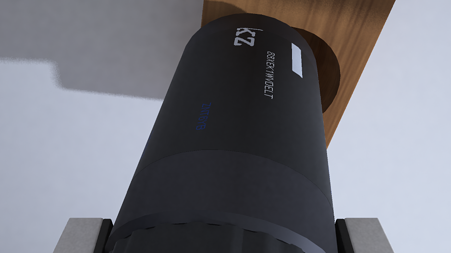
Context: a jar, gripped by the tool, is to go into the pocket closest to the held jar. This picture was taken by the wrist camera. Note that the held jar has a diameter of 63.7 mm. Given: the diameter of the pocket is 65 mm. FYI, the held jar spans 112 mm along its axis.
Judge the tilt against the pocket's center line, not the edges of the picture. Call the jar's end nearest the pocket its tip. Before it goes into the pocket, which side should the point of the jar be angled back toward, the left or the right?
It should be angled back toward the left.
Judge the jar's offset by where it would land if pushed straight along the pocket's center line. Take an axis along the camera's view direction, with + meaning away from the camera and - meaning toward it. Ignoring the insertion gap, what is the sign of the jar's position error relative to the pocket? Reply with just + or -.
-
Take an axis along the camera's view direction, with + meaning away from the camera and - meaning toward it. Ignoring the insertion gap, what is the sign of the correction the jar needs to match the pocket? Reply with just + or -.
+
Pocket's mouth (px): (274, 86)
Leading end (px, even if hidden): (247, 75)
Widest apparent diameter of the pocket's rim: 132 px
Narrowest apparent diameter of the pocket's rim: 107 px
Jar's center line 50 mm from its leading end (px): (237, 151)
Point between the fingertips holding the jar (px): (223, 231)
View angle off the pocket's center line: 35.2 degrees
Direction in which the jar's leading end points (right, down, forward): [0.13, -0.67, 0.73]
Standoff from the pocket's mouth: 5.5 mm
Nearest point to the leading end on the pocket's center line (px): (275, 93)
